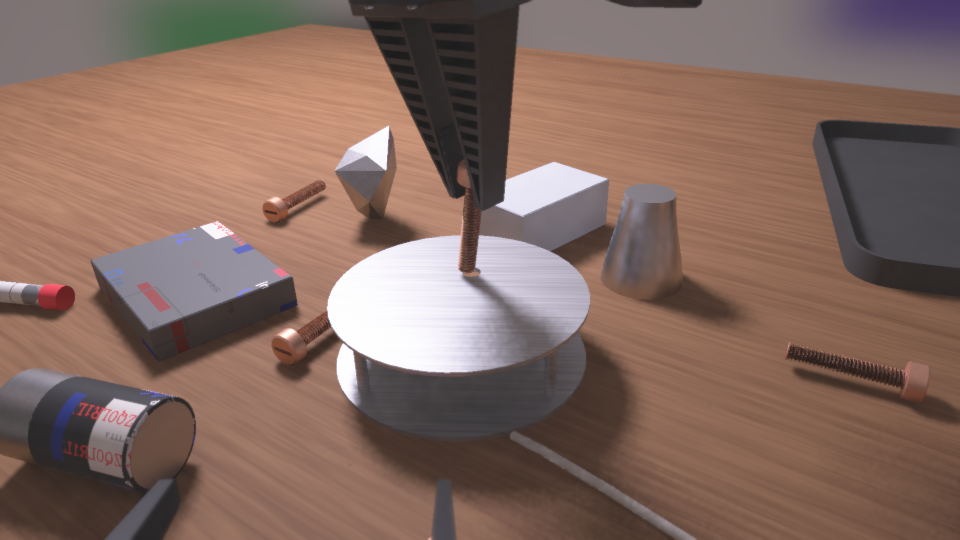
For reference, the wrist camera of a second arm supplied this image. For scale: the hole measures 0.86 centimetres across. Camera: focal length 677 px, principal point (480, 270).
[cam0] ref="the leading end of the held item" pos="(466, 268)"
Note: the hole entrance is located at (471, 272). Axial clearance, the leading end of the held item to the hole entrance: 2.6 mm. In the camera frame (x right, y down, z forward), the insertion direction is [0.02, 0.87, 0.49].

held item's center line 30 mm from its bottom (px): (472, 209)
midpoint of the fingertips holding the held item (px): (476, 198)
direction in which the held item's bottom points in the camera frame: [-0.10, 0.82, 0.57]
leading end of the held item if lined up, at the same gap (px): (471, 266)
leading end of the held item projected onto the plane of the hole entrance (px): (466, 273)
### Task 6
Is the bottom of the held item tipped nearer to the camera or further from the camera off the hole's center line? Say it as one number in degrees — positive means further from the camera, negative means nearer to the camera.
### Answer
6
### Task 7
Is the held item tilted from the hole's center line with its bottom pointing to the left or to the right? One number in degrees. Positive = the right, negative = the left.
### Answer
-7
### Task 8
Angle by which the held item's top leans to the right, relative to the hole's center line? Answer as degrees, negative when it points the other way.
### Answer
7
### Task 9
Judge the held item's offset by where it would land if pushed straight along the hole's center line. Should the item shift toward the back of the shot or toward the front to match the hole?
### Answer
Toward the back
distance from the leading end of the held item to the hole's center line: 2.7 mm
